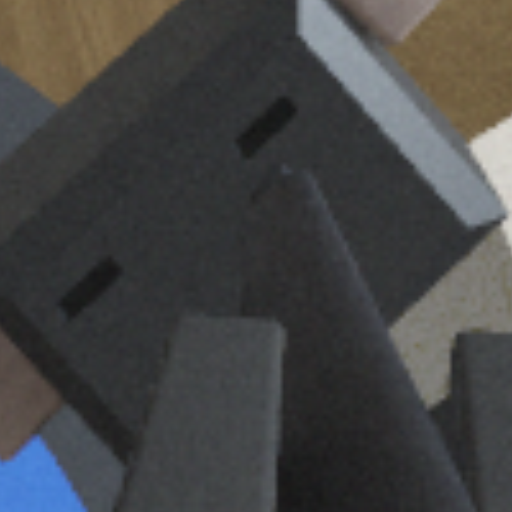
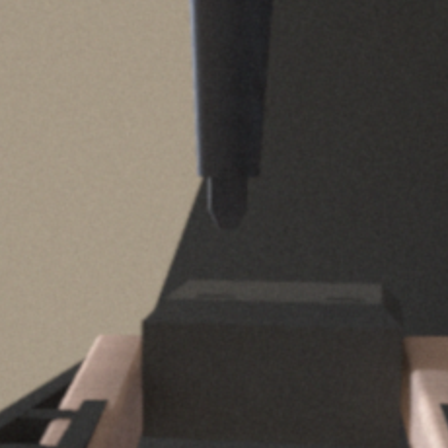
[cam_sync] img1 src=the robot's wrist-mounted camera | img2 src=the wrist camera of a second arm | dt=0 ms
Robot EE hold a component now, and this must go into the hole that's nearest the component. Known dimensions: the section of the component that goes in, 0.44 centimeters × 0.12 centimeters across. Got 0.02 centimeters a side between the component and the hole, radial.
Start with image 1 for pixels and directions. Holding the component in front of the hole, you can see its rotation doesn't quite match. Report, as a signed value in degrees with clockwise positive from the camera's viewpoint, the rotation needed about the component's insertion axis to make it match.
+16.8 degrees

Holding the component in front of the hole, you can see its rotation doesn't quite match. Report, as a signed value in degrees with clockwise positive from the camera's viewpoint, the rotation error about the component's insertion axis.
-16.8 degrees

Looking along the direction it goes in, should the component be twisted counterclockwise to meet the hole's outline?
No.

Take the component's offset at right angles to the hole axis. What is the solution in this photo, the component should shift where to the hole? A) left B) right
B

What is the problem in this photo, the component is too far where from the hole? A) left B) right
A

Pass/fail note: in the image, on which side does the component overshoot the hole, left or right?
Left
